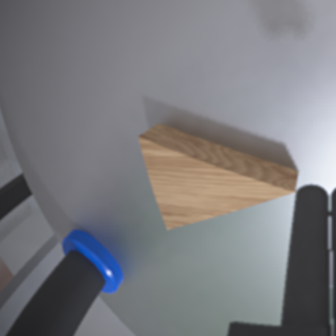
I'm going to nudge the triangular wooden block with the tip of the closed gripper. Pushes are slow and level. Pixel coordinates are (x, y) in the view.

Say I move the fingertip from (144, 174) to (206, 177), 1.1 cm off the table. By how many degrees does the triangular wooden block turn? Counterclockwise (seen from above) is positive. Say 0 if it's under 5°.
0
